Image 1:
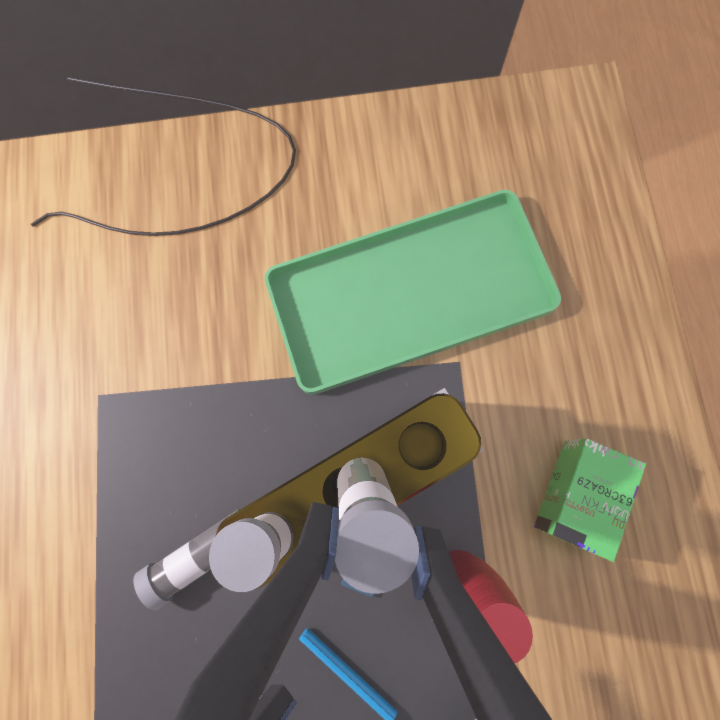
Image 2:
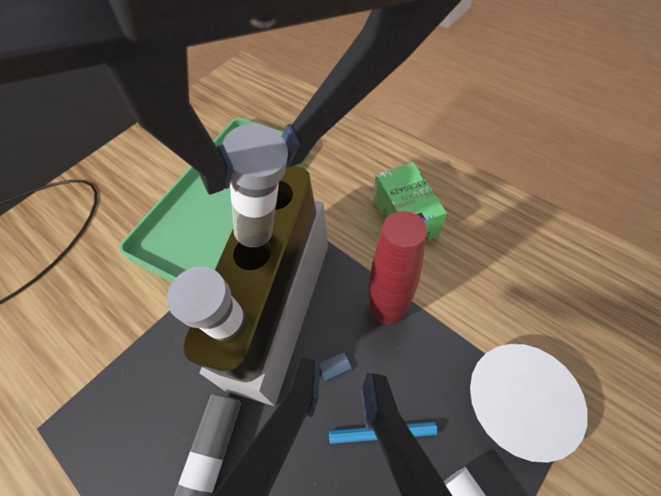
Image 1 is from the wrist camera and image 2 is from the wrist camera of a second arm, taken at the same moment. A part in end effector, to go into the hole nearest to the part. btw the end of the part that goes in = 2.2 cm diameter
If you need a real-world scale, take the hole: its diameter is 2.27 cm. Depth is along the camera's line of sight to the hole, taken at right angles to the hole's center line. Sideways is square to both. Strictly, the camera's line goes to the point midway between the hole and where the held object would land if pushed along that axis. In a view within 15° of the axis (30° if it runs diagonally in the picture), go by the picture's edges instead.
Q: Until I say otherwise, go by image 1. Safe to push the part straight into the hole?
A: Not yet. Swing the part's tail end 9° left and 12° up in the image, pivoting on its tip. Move the part 8.1 mm left and 5.5 mm down in the image. Then push it straight in.
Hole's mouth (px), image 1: [346, 491]
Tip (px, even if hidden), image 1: [361, 480]
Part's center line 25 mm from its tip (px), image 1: [365, 498]
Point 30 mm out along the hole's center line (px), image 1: [337, 498]
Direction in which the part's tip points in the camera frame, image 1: [-0.06, -0.06, 1.00]
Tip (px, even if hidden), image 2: [253, 230]
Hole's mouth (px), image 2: [252, 252]
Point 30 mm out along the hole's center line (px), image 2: [237, 227]
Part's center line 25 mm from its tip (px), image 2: [253, 209]
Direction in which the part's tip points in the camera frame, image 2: [-0.19, 0.40, 0.90]
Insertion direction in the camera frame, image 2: [0.07, 0.45, 0.89]
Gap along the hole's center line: 9.1 mm
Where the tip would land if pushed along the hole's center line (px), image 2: [256, 238]
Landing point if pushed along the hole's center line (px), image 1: [363, 479]
